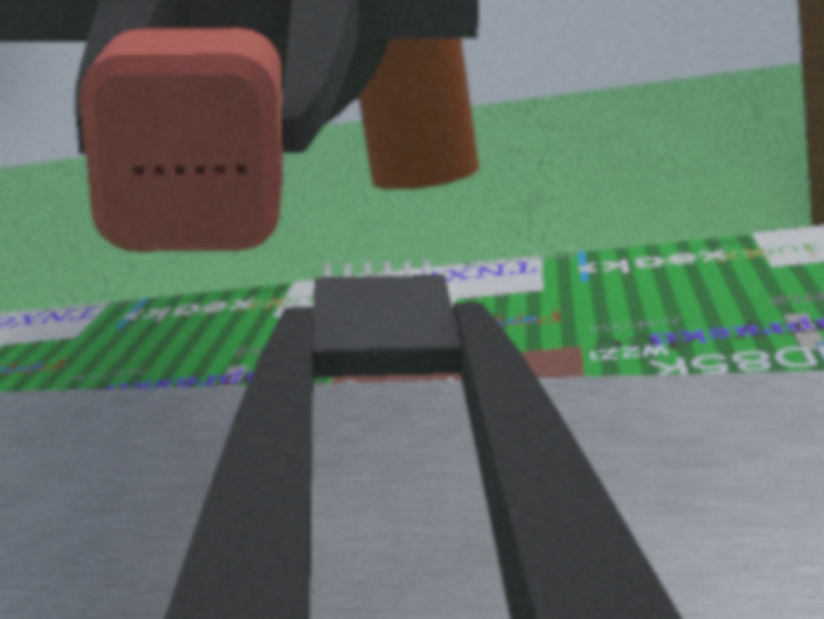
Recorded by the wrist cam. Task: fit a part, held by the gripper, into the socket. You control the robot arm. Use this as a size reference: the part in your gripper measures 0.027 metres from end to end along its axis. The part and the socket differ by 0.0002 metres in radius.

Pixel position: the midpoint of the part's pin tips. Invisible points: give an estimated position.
(377, 265)

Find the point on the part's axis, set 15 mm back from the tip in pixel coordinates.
(382, 316)

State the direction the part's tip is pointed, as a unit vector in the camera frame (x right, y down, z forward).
[-0.02, -0.37, 0.93]

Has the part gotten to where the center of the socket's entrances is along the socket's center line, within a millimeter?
yes

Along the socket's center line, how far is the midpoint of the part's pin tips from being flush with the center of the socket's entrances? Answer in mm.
0.2 mm

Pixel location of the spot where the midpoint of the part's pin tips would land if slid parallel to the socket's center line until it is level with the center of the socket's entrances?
(377, 264)

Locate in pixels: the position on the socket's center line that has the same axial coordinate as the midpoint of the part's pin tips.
(189, 171)

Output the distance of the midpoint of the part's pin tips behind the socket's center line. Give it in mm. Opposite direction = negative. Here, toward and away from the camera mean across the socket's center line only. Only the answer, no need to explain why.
10.7

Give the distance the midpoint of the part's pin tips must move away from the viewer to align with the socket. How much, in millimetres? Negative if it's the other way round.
-10.7

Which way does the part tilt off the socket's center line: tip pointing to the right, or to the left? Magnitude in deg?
0.0 degrees

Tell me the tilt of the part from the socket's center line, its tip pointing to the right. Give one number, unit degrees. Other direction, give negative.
0.0
